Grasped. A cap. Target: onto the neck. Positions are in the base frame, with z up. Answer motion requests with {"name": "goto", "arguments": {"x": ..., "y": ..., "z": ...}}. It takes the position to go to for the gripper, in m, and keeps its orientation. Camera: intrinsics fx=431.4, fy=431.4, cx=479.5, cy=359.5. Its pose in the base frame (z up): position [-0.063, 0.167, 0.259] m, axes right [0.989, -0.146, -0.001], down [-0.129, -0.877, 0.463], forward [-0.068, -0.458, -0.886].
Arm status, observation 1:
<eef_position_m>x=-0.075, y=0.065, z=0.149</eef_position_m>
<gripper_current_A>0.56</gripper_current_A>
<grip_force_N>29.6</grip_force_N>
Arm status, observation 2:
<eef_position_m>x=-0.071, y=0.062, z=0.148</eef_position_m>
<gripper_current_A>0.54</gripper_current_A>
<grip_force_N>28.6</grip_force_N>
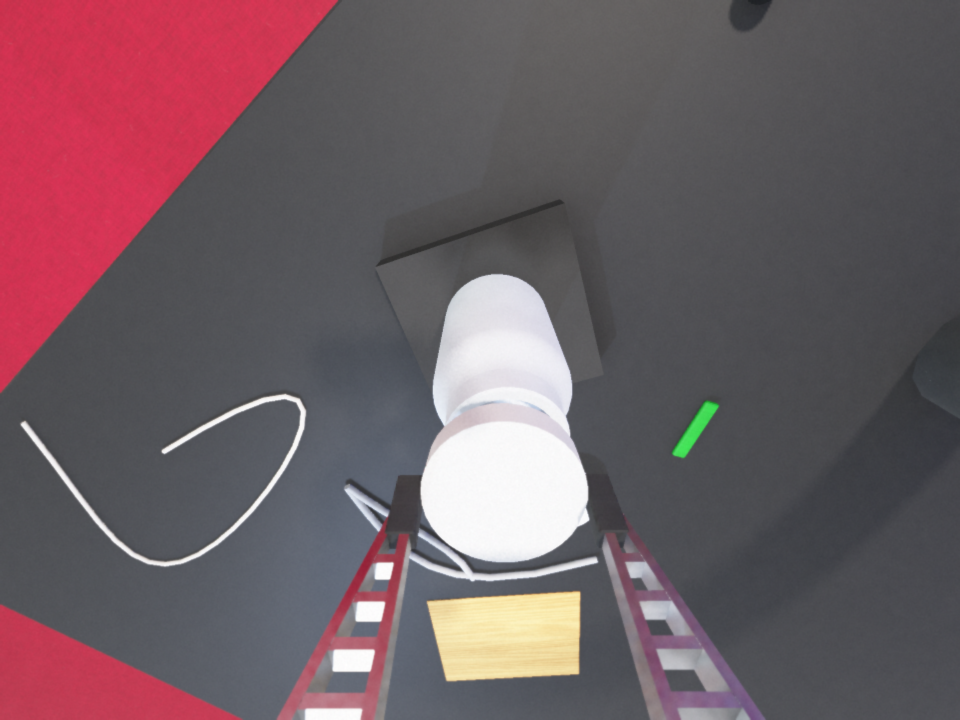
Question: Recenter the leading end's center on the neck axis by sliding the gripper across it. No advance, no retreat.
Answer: {"name": "goto", "arguments": {"x": -0.069, "y": 0.063, "z": 0.148}}
